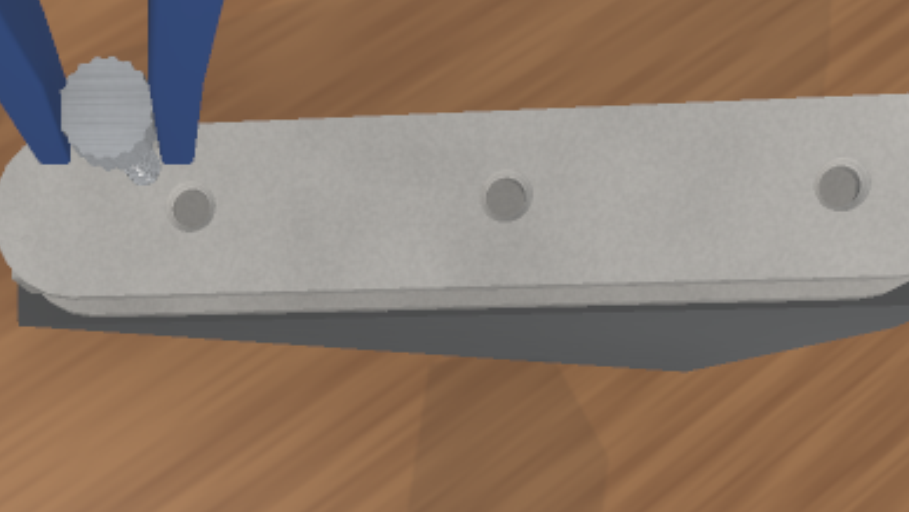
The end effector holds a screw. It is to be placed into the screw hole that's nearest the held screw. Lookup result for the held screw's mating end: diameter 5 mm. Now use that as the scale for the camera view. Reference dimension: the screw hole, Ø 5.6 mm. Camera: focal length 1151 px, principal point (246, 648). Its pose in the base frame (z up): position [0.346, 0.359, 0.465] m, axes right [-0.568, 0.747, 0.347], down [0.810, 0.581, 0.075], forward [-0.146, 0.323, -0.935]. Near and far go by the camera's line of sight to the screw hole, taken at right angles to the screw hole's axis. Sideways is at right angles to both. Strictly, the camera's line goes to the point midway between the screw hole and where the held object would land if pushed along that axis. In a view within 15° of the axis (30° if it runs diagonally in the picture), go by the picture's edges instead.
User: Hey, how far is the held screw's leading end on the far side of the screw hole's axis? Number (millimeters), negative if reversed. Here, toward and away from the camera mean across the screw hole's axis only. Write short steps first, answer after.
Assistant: Leading end at (144, 168), screw hole at (190, 206)
Gap along the axis ≈ 8.9 mm
Pushed straight in, it lands at (156, 188)
Its miss has a component of 33.4 px further from the camera
Scale that way ≈ 6.79 px/mm
Offset = 33.4 / 6.79 = 4.9 mm
=> 4.9
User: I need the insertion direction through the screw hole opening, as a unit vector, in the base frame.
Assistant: [-0.27, 0.36, -0.89]
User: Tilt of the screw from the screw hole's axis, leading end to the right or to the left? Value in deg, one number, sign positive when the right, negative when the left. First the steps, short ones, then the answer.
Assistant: Leading end at (144, 168)
20 mm back along its center line: (111, 116)
If it were straight, that would be at (111, 114)
The difference has a component of 1.3 px to the left
At about 8.19 px/mm, that's 1.3 / 8.19 = 0.2 mm
Its rear end leans asin(0.2 / 20) = 1° that way, so its leading end points to the right
=> 1
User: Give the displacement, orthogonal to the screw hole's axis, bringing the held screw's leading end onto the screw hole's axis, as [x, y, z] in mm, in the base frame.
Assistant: [-0.6, 5.3, 2.3]
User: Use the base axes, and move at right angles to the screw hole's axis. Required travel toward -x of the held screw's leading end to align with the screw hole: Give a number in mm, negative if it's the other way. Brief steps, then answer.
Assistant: Move to the right ≈ 3.1 mm, along [-0.87, 0.31, 0.39]
Move further from the camera ≈ -4.9 mm, along [-0.42, -0.88, -0.23]
x: 3.1 × -0.87 + -4.9 × -0.42 = -0.6 mm
=> 0.6
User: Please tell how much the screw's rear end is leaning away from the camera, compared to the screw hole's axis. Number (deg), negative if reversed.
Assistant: -1
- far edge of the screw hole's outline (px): (181, 189)
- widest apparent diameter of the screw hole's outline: 39 px
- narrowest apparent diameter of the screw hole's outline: 37 px
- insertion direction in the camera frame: [0.11, -0.08, 0.99]
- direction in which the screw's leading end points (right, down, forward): [0.11, -0.09, 0.99]
